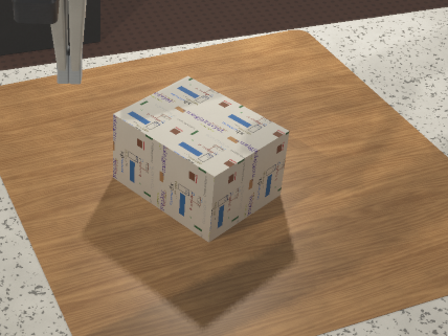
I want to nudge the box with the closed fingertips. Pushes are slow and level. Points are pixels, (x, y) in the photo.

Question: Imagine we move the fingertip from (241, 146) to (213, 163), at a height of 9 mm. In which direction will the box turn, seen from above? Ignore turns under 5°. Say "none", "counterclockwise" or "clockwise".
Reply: none
